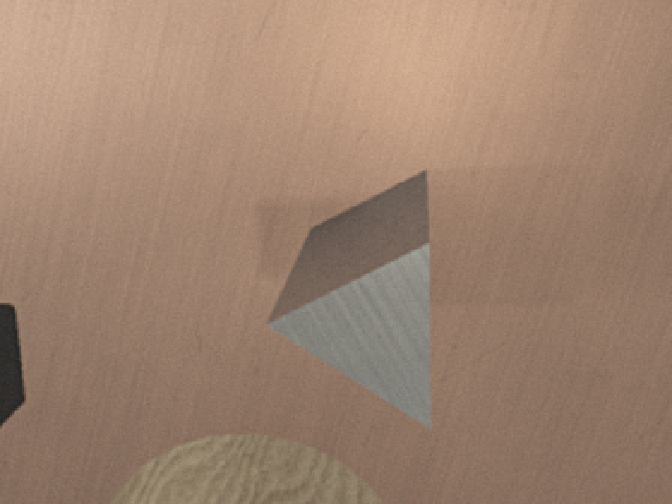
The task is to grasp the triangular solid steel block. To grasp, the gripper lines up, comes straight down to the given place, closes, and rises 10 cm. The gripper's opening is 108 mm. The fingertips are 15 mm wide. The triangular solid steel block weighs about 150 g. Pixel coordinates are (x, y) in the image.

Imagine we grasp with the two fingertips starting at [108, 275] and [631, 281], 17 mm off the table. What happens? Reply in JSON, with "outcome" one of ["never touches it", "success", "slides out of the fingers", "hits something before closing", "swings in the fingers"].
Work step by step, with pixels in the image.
Way in: clear.
The fingers overlap it by 26 mm from their tips.
Width at the pads: 26 mm
Once gripped, the pads press on it head-on.
Weight: about 150 g
Center of mass: [383, 276], 4 mm horizontally from the middle of where it's gripped
The pads can hold that.
Answer: {"outcome": "success"}
